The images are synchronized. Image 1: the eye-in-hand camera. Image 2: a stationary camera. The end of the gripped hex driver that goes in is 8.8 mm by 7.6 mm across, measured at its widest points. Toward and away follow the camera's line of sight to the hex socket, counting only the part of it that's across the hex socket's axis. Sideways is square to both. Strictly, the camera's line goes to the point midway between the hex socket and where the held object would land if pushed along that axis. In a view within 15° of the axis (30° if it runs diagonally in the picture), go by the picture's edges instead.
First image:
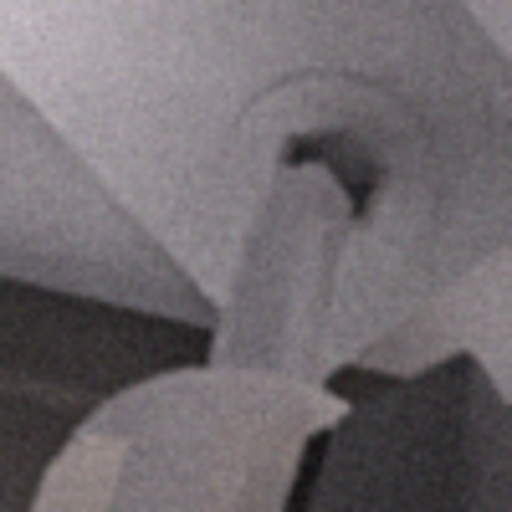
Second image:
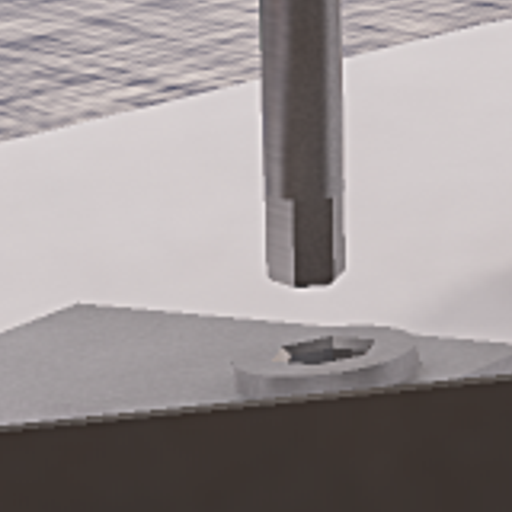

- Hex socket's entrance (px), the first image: [327, 183]
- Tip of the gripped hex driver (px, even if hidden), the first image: [303, 201]
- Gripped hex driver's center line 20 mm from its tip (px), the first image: [280, 310]
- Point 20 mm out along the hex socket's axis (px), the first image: [286, 265]
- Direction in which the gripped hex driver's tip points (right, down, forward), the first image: [-0.02, -0.46, 0.89]
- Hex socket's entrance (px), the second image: [324, 350]
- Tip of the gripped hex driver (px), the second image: [306, 277]
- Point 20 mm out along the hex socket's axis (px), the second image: [301, 170]
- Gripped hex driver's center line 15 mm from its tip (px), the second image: [303, 144]
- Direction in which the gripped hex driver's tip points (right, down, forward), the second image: [-0.01, 0.91, 0.41]
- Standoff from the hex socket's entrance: 8 mm
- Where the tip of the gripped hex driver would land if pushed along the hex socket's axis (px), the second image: [315, 349]
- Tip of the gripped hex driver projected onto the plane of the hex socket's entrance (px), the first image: [319, 171]

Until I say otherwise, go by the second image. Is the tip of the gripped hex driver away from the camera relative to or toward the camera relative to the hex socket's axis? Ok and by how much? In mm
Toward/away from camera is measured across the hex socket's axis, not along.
Away, 1 mm

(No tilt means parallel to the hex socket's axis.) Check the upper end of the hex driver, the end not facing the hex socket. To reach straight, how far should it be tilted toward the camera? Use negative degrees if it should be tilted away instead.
-4°

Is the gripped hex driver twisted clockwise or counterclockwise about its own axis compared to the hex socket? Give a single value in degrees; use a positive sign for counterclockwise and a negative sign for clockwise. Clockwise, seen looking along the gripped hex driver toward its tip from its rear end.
-8

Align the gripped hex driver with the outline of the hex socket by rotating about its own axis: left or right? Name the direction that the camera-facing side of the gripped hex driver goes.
Right

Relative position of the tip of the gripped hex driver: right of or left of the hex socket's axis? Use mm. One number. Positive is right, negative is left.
-1

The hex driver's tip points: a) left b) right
a

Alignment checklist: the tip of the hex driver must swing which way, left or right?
right

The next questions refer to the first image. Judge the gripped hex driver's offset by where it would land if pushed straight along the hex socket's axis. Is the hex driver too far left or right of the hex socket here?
left
